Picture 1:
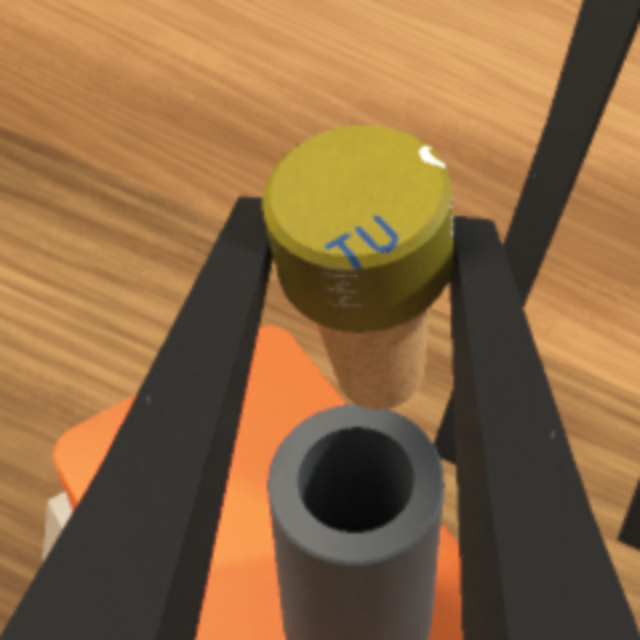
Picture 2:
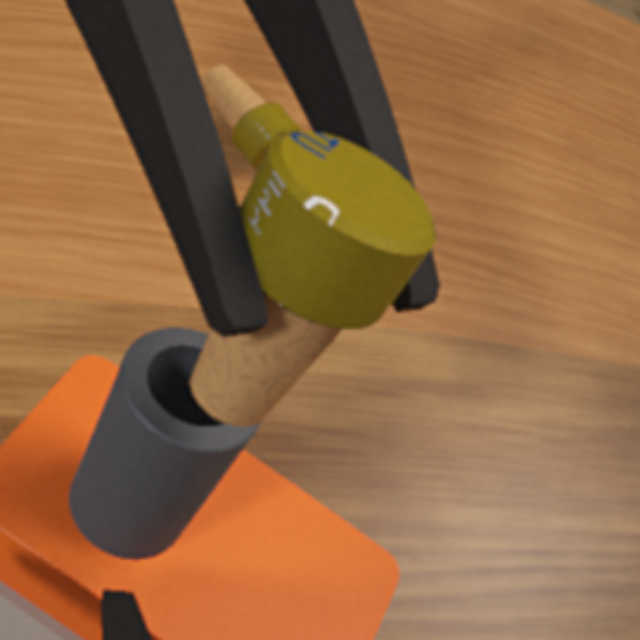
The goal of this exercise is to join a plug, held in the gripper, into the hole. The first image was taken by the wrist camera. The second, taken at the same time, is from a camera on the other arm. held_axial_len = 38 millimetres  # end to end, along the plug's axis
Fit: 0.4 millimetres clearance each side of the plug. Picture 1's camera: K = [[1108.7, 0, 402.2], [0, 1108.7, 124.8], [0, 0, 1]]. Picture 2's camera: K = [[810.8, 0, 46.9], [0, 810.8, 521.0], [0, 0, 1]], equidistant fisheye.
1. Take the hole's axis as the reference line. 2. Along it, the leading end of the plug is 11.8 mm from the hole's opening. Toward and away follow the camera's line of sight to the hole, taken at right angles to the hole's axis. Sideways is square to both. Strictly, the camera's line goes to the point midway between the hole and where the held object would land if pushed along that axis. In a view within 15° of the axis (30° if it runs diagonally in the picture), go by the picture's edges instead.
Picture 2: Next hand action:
Swing the plug's back end 5.6° nearer to the camera, pivoting on its tip. Shift the plug 5 mm to the left and 8 mm further from the camera. Then guide it straight in.
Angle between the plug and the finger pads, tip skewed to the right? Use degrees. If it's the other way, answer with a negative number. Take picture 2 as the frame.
-8.4
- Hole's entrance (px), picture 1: (356, 478)
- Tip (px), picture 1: (380, 370)
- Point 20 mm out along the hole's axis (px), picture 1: (355, 394)
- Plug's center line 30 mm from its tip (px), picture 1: (362, 232)
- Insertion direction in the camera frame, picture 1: [-0.02, 0.74, 0.67]
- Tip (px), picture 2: (230, 393)
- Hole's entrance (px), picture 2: (195, 384)
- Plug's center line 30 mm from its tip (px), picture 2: (327, 235)
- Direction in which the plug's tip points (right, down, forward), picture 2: [-0.23, 0.51, 0.83]
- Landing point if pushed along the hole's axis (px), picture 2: (202, 437)
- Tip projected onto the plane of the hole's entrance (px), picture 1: (379, 419)
